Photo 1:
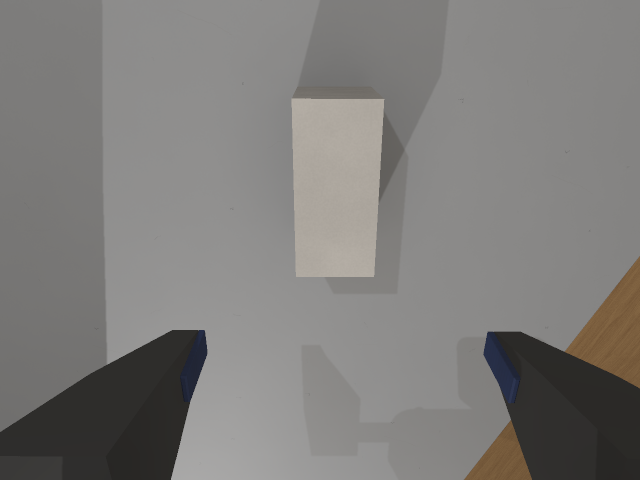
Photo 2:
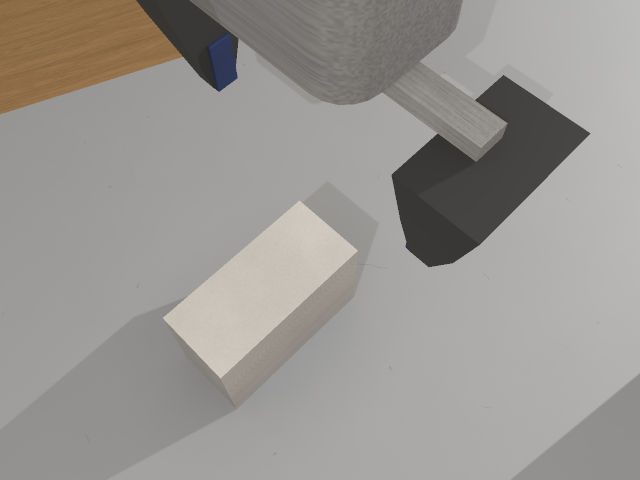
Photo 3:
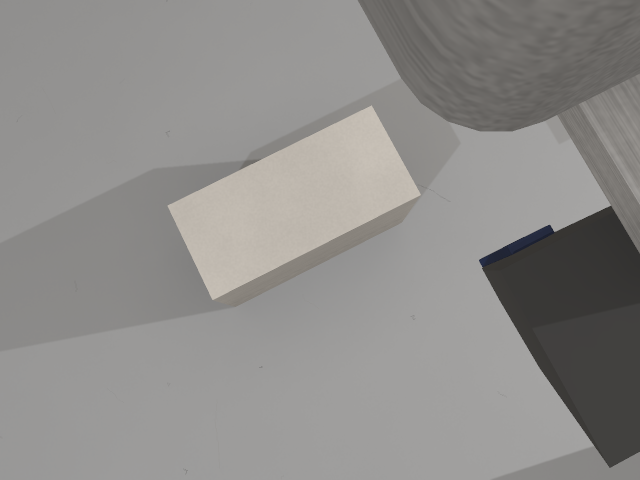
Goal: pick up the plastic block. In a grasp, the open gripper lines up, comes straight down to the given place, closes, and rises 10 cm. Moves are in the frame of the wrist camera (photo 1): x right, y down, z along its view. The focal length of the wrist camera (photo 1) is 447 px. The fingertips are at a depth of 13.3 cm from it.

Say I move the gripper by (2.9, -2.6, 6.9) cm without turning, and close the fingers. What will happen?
A finger hits the plastic block on the way in.

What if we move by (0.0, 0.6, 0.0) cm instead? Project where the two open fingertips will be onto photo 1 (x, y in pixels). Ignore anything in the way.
(206, 360) and (484, 361)

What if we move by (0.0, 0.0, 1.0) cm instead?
(214, 334) and (473, 335)

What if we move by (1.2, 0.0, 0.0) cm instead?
(247, 341) and (525, 342)

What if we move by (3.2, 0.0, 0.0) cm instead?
(314, 341) and (592, 342)
